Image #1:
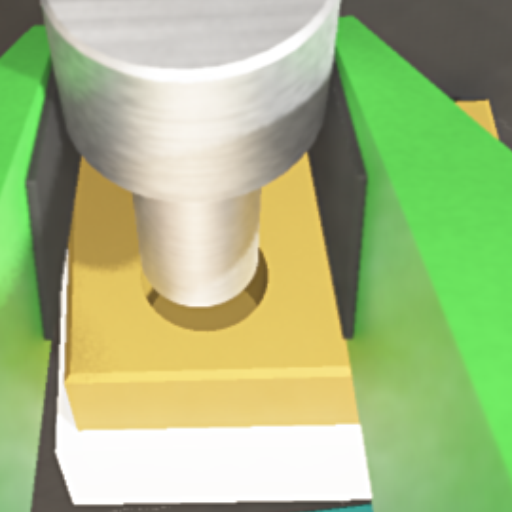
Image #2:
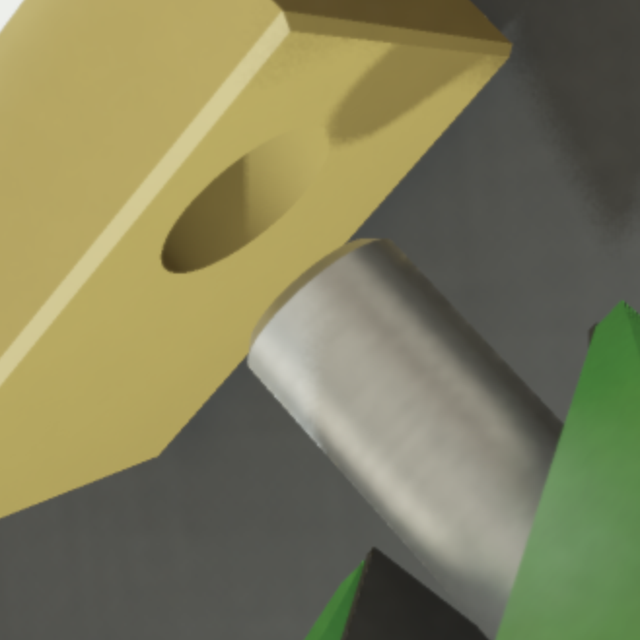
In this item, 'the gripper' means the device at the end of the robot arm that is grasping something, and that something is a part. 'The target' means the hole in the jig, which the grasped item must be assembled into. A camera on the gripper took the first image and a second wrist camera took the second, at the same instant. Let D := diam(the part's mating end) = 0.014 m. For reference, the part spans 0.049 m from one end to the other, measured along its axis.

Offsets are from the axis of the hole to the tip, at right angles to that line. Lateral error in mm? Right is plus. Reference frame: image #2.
-1 mm

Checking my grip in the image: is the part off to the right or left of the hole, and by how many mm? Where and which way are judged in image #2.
Left, 1 mm

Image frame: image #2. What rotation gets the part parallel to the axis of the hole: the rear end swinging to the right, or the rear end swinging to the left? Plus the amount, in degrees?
0 degrees

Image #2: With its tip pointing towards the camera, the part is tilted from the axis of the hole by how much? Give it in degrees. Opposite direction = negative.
0

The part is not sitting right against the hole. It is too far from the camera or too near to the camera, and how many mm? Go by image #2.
Too near to the camera, by 4 mm.

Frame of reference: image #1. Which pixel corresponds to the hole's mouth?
(204, 273)

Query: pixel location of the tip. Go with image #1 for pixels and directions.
(198, 259)

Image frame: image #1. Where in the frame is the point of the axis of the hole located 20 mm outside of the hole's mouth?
(202, 187)

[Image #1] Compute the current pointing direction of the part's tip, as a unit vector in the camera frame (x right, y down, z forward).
[0.10, 0.58, 0.81]

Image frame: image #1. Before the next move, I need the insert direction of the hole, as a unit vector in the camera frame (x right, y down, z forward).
[0.09, 0.58, 0.81]

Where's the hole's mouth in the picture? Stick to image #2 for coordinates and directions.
(248, 200)

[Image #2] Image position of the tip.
(313, 293)

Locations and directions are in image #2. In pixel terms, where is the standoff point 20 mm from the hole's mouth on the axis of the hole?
(414, 384)

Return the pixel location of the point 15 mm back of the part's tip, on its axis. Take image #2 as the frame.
(446, 440)

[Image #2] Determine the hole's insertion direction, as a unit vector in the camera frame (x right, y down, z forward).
[-0.68, -0.70, 0.20]

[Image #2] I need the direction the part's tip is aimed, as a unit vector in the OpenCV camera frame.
[-0.69, -0.70, 0.20]

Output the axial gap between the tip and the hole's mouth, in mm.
10

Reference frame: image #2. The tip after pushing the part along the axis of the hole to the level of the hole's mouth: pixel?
(226, 197)

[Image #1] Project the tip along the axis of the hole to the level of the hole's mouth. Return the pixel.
(199, 299)
